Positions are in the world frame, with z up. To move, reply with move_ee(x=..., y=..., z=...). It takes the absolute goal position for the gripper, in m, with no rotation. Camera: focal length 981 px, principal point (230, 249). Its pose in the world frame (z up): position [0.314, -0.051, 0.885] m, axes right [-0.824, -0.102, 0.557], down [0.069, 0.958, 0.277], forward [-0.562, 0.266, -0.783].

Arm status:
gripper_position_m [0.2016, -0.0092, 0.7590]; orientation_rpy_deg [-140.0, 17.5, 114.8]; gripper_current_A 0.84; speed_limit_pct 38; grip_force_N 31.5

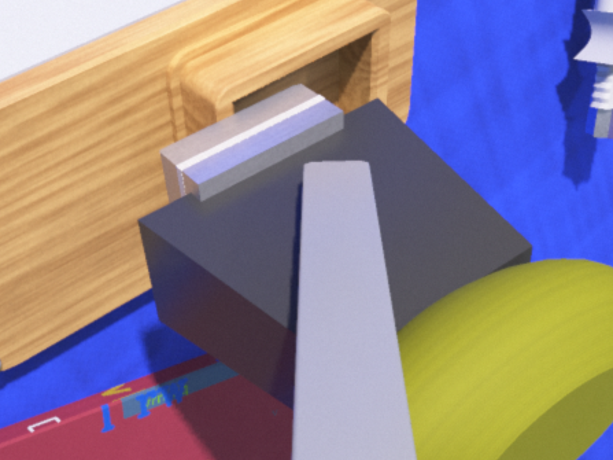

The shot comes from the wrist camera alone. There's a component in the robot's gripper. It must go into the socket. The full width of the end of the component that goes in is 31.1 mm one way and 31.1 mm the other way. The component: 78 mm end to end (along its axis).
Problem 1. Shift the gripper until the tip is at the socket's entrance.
move_ee(x=0.1833, y=-0.0165, z=0.7573)
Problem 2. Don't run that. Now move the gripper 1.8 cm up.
move_ee(x=0.2016, y=-0.0092, z=0.7770)
